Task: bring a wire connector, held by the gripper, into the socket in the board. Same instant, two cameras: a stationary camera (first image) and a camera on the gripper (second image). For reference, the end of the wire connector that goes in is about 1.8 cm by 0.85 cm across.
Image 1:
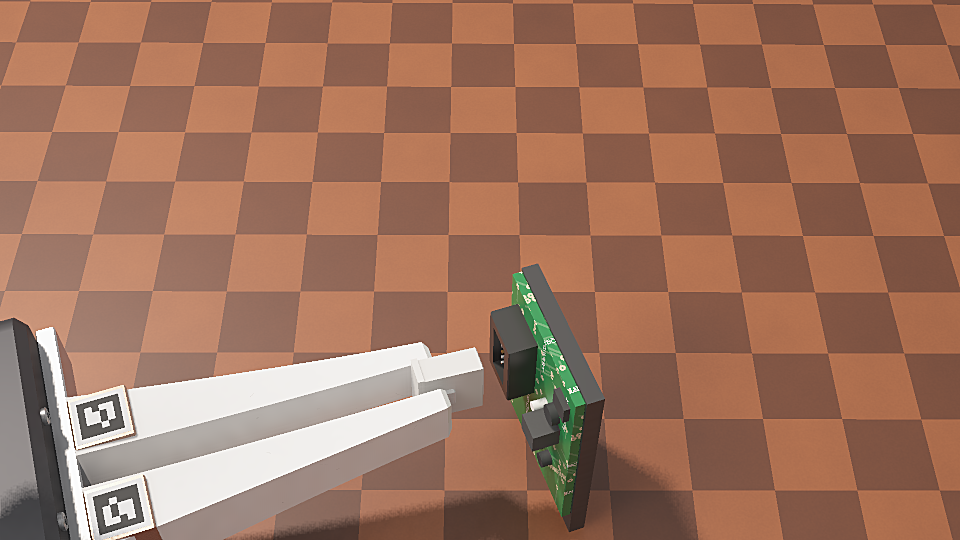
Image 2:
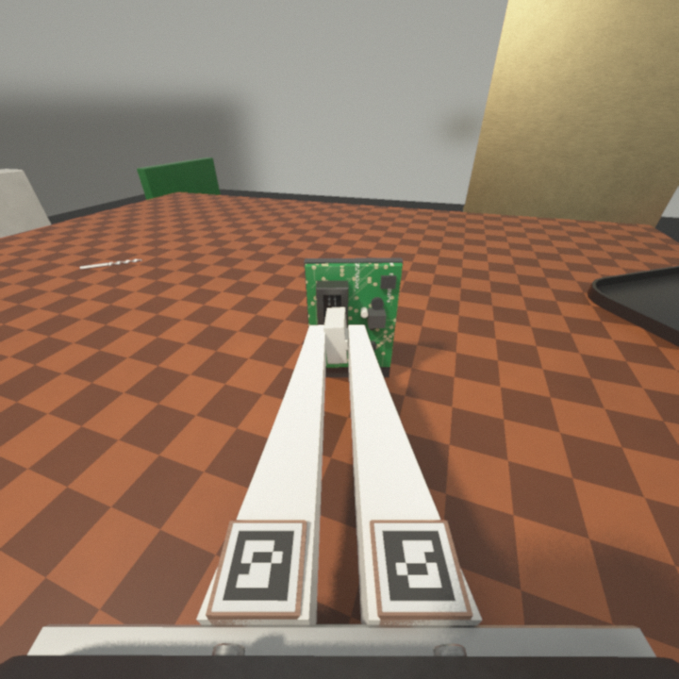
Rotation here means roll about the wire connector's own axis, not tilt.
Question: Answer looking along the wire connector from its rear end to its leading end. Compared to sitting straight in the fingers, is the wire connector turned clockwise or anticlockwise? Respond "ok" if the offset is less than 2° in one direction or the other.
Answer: Anticlockwise
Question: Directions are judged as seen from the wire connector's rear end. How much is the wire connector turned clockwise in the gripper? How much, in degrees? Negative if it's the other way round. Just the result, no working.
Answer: -5.0
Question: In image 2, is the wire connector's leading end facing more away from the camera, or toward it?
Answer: Away
